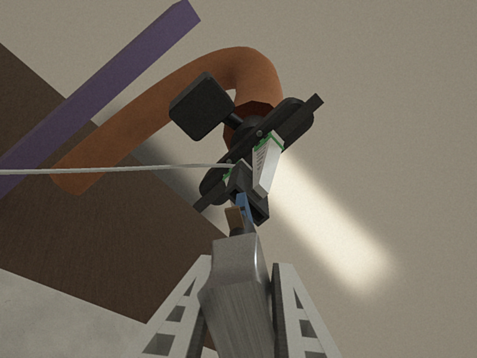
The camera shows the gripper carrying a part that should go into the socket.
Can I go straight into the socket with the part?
Not yet. Turn the part 30° anticlockwise, as seen from its rear end. Then guide it straight in.

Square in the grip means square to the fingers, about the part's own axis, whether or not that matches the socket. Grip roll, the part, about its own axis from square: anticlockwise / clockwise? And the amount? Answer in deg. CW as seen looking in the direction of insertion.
Anticlockwise, 18°
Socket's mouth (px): (247, 205)
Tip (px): (246, 212)
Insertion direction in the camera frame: [0.07, -0.33, 0.94]
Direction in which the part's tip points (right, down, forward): [0.04, -0.30, 0.95]
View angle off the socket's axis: 25°
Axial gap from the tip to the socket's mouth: 7 mm
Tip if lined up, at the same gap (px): (246, 212)
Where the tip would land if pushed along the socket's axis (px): (247, 205)
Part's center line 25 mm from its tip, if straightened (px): (243, 242)
